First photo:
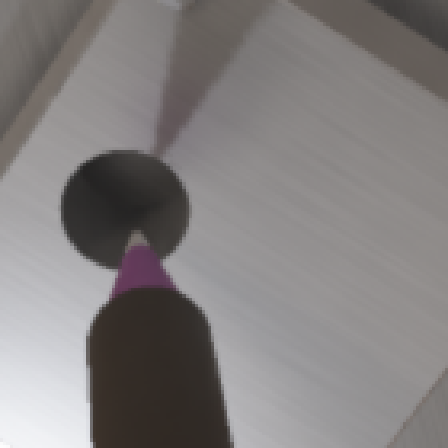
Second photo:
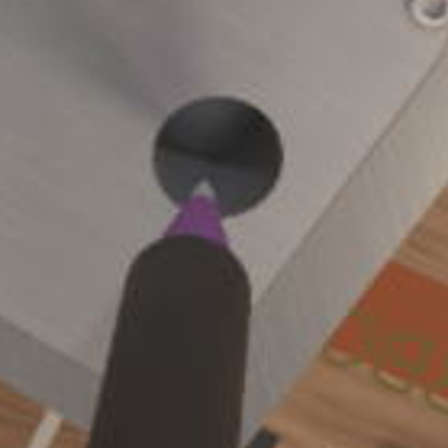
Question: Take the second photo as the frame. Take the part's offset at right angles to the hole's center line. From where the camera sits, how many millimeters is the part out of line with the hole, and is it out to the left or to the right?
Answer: 2.1 mm, to the left

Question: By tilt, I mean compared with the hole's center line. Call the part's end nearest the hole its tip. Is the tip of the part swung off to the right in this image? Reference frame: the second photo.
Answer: Yes.
